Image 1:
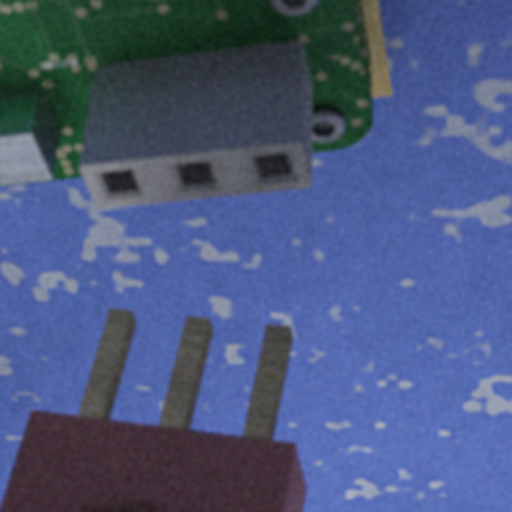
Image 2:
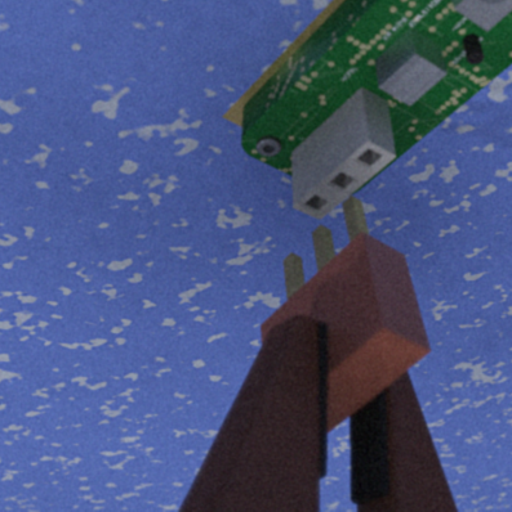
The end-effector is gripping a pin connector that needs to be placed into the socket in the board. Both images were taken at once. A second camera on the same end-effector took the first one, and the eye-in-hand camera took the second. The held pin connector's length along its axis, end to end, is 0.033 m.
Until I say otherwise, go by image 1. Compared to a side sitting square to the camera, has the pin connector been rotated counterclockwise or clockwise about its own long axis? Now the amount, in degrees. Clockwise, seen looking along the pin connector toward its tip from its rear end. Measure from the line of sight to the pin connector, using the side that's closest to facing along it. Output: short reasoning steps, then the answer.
Across its tip, its midline runs from (112, 314) to (292, 332)
Square to the camera, that would run from (109, 300) to (291, 346)
So it's rolled about 17° counterclockwise
Answer: counterclockwise, 17 degrees
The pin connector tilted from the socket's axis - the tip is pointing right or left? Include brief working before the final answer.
Tip at (200, 323)
10 mm back along its center line: (177, 413)
If it were straight, that would be at (194, 411)
The difference has a component of 16.4 px left
At about 10.67 px/mm, that's 16.4 / 10.67 = 1.5 mm
Its rear end leans asin(1.5 / 10) = 9° that way, so its tip points right
Answer: right
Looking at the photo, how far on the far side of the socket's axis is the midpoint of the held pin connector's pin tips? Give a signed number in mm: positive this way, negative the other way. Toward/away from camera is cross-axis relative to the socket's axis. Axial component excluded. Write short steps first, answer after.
Image 1: tip at (200, 323), socket at (194, 176)
Image 2: tip at (321, 231), socket at (342, 182)
Let g be the gap along the axis, d the offset away from image 1's camera, and s the offset to the right in image 1
s ≈ 1.6 mm
In image 1 it looks 14.3 mm out along the axis: 0.76 g + 0.65 d = 14.3
In image 2 it looks 8.1 mm out along the axis: 0.76 g - 0.55 d + 0.36 s = 8.1
Solving: g = 14.0 mm, d = 5.6 mm
Answer: 5.6
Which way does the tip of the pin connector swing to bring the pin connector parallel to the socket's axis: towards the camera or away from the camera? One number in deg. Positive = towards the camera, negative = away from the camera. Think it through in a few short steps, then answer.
Tip at (200, 323)
10 mm back along its center line: (177, 413)
If it were straight, that would be at (194, 411)
The difference has a component of 4.6 px away from the camera
At about 5.51 px/mm, that's 4.6 / 5.51 = 0.8 mm
Its rear end leans asin(0.8 / 10) = 5° that way, so its tip points towards the camera
Answer: -5
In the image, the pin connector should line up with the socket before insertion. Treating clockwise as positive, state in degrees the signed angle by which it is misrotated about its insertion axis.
+3°
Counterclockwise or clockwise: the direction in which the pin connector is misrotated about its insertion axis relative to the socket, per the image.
clockwise
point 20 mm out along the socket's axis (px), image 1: (182, 340)
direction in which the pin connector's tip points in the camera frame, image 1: [0.24, -0.79, 0.56]
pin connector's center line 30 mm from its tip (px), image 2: (344, 375)
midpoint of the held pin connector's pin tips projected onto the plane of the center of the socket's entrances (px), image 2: (318, 170)
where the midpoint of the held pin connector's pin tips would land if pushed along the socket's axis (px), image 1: (207, 212)
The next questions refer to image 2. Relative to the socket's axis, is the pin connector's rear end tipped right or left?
right
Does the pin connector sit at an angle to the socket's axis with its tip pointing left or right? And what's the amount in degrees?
left, 5 degrees
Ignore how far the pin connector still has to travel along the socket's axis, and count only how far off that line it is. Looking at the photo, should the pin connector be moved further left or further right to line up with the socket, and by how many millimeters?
Further right, 4.4 mm
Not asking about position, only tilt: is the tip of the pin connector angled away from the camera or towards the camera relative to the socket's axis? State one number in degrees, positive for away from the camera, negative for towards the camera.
9
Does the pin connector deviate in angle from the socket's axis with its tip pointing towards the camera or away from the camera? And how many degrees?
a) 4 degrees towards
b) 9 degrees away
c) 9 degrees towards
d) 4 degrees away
b
